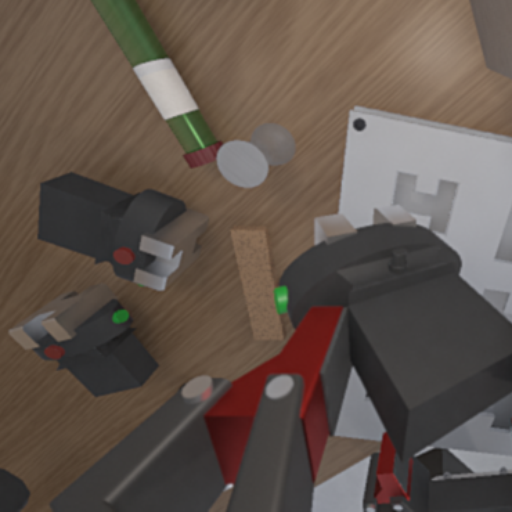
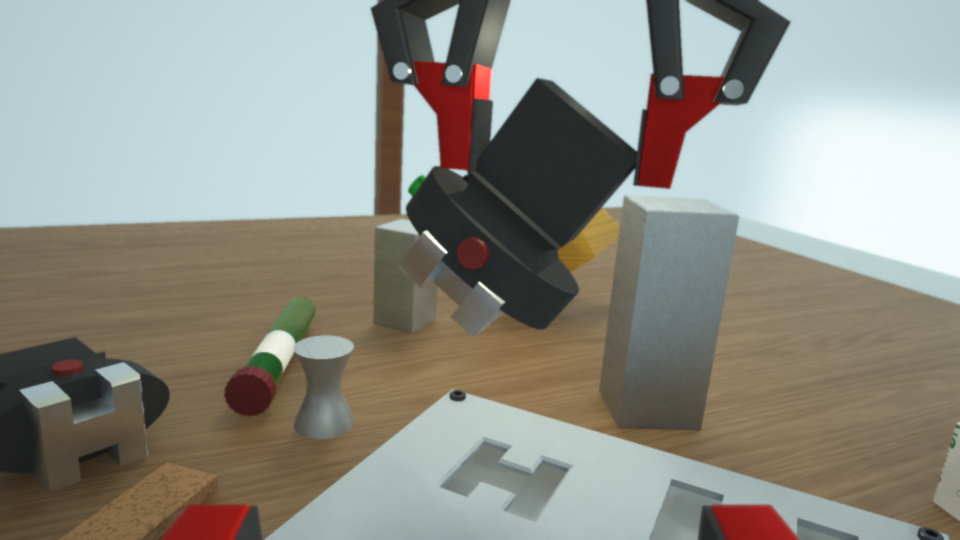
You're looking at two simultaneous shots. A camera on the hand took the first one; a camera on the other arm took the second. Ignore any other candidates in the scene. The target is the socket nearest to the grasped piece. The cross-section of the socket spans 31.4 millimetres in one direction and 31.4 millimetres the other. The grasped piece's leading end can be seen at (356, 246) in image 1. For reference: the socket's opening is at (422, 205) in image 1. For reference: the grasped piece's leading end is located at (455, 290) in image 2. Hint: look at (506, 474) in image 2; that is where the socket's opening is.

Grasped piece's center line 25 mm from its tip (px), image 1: (387, 286)
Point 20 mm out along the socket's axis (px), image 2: (511, 418)
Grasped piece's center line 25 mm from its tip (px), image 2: (501, 232)
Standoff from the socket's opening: 55.1 mm
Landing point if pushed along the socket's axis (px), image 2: (447, 444)
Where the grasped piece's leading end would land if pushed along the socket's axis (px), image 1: (377, 188)
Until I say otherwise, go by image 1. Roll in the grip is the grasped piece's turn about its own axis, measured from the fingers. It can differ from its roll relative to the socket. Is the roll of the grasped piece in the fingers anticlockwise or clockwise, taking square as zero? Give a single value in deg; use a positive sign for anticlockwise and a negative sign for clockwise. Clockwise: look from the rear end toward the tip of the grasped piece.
-8.5
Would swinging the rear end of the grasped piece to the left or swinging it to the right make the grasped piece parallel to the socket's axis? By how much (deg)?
33.0° left
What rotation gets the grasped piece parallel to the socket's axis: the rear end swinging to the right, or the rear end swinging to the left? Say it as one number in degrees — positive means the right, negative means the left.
-33.0
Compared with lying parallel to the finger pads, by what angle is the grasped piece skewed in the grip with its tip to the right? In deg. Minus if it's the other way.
-33.9
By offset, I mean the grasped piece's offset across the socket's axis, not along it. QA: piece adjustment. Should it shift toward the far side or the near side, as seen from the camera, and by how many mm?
Far side, 5.1 mm
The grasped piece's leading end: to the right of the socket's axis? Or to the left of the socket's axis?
Left
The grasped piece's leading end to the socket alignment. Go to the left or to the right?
Right
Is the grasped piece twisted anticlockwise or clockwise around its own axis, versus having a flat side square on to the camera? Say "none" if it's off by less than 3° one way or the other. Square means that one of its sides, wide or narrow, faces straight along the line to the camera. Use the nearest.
Clockwise
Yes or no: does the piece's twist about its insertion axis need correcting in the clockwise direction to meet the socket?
Yes
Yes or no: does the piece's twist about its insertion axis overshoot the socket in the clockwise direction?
No
